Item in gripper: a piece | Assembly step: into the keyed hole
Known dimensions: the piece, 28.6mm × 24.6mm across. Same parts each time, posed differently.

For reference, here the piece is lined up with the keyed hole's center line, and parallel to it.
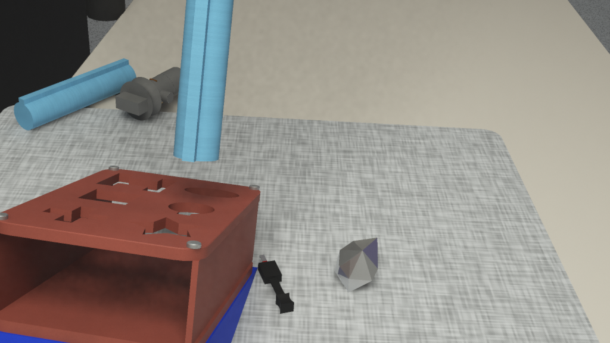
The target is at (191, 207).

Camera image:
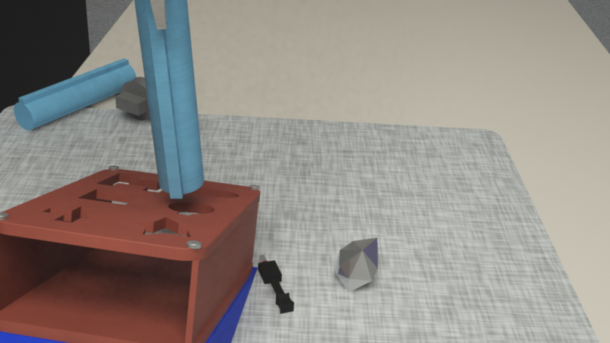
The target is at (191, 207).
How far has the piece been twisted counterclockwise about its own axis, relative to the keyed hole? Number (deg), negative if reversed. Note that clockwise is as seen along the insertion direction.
6.6
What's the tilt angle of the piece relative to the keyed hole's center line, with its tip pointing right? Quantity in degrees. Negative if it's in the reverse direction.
9.3
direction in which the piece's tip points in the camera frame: [0.01, 0.84, 0.54]

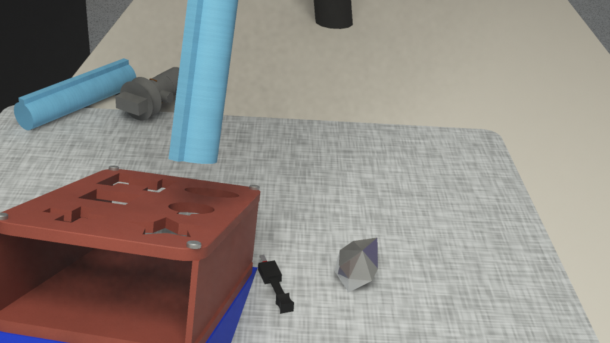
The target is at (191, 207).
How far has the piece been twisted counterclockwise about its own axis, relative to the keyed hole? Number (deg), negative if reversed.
-25.3
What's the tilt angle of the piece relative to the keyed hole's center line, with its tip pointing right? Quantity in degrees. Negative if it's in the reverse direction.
-2.1
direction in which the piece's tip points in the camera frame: [-0.15, 0.98, 0.16]

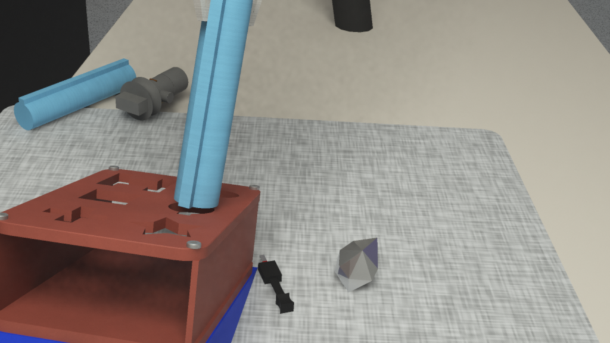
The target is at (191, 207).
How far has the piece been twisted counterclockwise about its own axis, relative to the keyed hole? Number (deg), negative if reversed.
-8.5
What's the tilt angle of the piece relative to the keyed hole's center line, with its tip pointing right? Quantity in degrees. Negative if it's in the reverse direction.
-3.9
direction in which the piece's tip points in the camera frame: [-0.19, 0.96, 0.22]

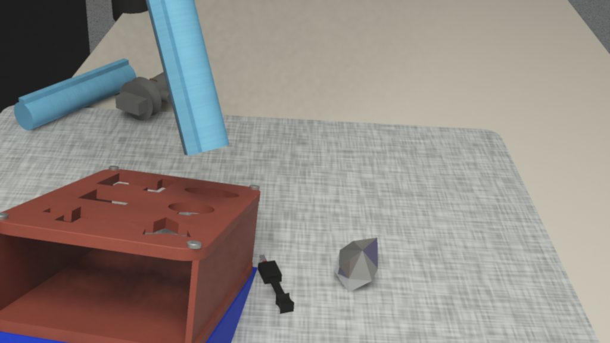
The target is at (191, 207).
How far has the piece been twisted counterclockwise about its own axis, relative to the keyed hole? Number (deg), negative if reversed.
-11.7
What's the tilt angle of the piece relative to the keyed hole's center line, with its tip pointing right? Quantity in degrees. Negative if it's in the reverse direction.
19.0
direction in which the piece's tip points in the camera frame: [0.23, 0.97, 0.11]

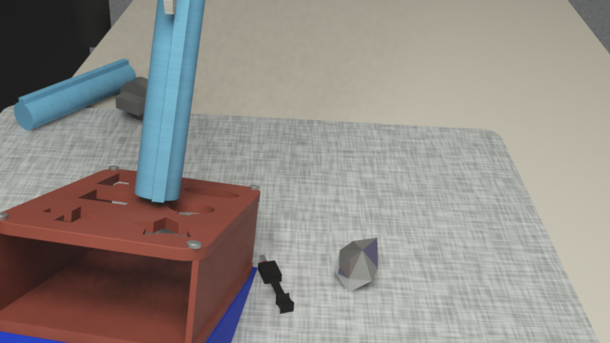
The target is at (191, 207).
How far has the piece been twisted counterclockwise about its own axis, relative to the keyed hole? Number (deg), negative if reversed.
19.3
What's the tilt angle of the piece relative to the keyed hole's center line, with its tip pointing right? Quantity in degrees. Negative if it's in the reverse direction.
-2.4
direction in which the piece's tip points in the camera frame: [-0.16, 0.97, 0.18]

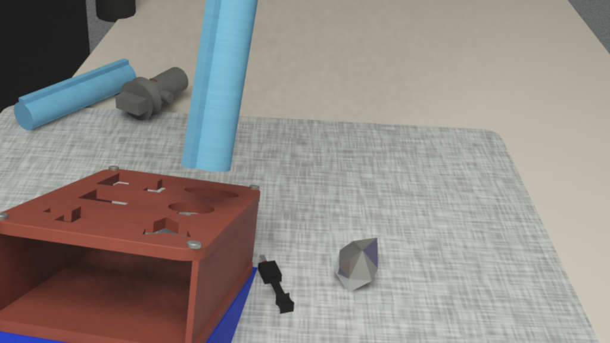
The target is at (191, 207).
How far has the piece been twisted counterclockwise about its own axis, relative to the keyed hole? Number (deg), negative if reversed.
-31.2
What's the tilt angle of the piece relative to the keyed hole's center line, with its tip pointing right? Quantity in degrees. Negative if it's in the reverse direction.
-3.6
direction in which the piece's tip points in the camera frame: [-0.18, 0.97, 0.18]

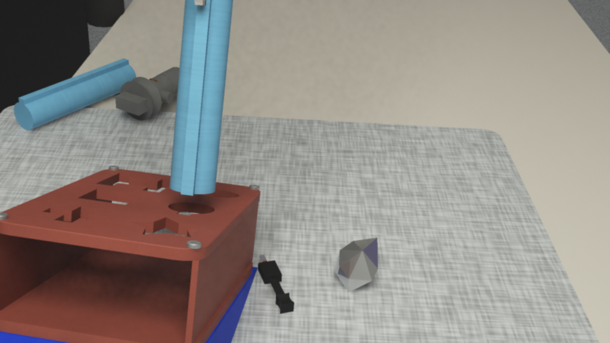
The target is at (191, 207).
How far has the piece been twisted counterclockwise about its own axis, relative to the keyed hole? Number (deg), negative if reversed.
5.2
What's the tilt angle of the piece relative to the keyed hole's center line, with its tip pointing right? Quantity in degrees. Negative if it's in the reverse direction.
0.0
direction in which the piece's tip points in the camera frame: [-0.11, 0.98, 0.18]
